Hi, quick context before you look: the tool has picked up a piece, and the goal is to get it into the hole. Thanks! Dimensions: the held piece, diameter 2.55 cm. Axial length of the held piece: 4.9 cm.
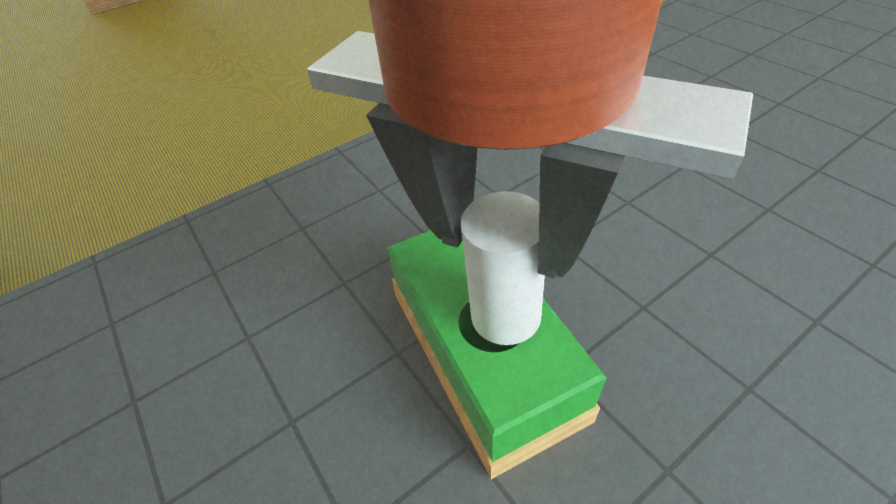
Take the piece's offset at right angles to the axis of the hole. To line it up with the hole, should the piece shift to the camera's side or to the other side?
the camera's side
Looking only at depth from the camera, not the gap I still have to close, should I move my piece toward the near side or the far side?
Toward the near side.
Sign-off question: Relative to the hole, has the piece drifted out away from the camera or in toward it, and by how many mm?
Out away from the camera, 2 mm
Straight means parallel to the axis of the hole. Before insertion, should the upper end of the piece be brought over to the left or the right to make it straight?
right
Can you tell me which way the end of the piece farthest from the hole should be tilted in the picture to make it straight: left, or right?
Right
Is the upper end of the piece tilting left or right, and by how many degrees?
Left, 2 degrees
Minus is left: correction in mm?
-5 mm
